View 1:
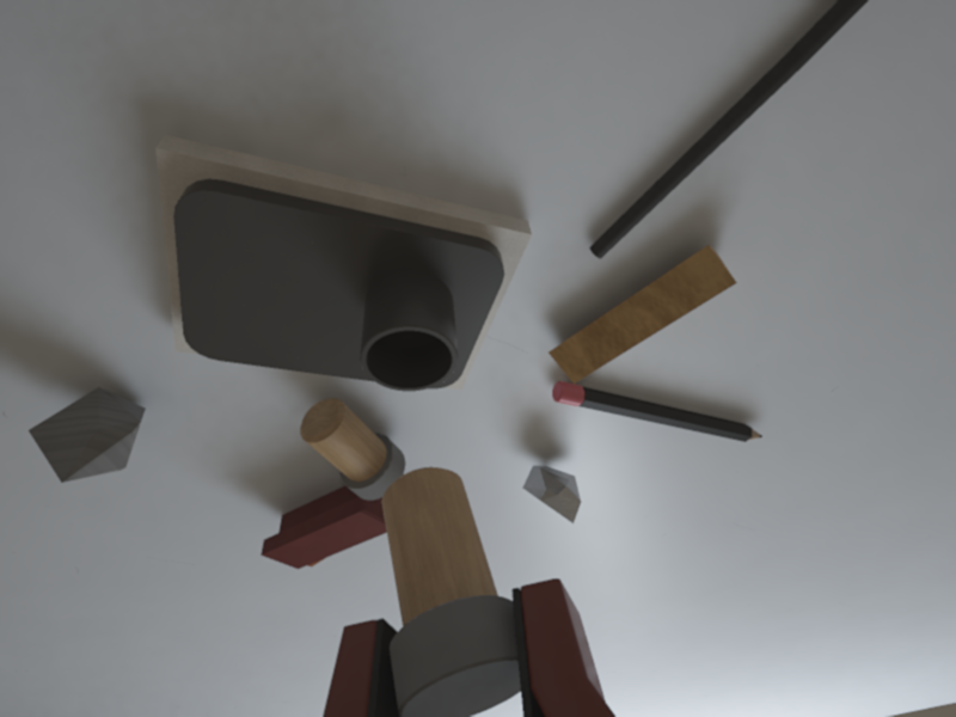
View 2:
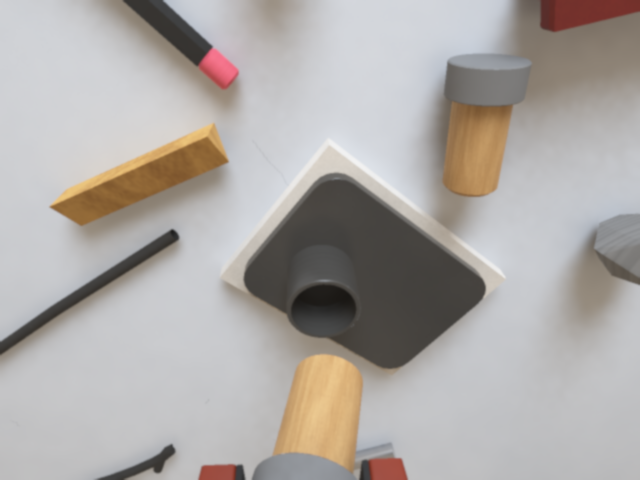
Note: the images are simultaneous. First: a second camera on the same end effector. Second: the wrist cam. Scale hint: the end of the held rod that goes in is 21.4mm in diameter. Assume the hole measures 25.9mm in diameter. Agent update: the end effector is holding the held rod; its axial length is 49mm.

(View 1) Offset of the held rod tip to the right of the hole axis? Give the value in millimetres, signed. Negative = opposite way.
3.2
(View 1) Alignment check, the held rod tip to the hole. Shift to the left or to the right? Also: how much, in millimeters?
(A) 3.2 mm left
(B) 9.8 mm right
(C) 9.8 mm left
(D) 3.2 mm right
A
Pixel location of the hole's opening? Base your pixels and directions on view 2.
(323, 310)
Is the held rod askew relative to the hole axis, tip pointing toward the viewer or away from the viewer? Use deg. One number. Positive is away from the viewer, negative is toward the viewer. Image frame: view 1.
6
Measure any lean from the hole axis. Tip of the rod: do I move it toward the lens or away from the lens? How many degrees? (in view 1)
Toward the lens, 6°
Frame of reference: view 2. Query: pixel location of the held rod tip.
(329, 374)
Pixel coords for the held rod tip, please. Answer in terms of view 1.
(422, 488)
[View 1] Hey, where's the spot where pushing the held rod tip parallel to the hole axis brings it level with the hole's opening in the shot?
(420, 374)
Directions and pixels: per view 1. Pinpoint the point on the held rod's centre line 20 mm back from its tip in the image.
(438, 559)
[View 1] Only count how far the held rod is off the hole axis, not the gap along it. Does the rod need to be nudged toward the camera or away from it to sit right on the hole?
Toward it
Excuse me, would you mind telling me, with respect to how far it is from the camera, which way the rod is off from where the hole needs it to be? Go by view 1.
Too far from the camera
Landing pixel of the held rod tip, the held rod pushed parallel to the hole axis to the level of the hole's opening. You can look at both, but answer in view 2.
(323, 296)
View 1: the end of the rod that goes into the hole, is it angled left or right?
left
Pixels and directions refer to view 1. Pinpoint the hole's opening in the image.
(409, 361)
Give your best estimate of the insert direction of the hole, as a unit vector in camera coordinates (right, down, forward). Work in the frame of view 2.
[-0.05, -0.51, 0.86]
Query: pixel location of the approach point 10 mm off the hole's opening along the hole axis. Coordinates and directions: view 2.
(325, 327)
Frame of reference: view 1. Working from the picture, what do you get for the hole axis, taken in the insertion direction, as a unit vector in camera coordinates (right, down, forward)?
[-0.09, -0.71, 0.70]
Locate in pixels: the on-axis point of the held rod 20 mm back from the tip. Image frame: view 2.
(319, 430)
